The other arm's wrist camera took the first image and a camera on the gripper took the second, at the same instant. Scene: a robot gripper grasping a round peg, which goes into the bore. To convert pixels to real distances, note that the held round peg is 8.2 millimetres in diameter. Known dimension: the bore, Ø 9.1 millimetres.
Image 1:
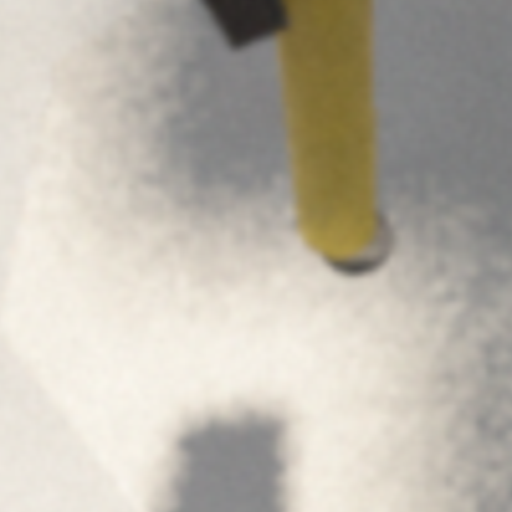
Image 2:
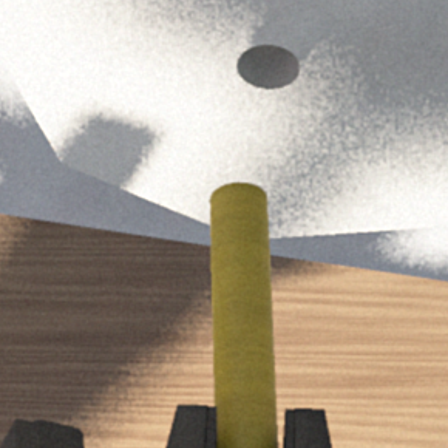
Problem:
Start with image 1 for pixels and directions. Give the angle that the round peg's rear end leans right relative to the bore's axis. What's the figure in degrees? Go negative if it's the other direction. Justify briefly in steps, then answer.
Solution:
Tip at (337, 223)
30 mm back along its center line: (325, 45)
If it were straight, that would be at (293, 55)
The difference has a component of 33.1 px right
At about 11.83 px/mm, that's 33.1 / 11.83 = 2.8 mm
Its rear end leans asin(2.8 / 30) = 5° that way, so its tip points left
=> 5
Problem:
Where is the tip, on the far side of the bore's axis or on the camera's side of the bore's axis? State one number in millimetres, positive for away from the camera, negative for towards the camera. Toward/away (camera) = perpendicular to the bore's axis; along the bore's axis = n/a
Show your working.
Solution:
Image 1: tip at (337, 223), bore at (356, 240)
Image 2: tip at (238, 199), bore at (268, 67)
Let g be the gap along the axis, d the offset away from image 1's camera, and s the offset to the right in image 1
s ≈ -1.5 mm
In image 1 it looks 2.2 mm out along the axis: 0.47 g + 0.88 d + 0.01 s = 2.2
In image 2 it looks 17.9 mm out along the axis: 0.75 g - 0.65 d + 0.13 s = 17.9
Solving: g = 18.0 mm, d = -7.1 mm
=> -7.1
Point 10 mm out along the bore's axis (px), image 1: (346, 198)
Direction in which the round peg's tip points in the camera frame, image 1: [-0.07, 0.39, 0.92]
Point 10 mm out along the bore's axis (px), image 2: (264, 124)
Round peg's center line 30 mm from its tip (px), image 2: (245, 390)
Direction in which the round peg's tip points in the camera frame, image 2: [-0.03, -0.93, 0.37]
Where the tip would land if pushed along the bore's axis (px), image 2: (246, 97)
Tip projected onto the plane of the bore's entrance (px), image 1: (356, 297)
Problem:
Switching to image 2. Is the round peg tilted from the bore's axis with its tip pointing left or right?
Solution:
Left
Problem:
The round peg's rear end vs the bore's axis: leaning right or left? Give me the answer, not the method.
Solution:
Right
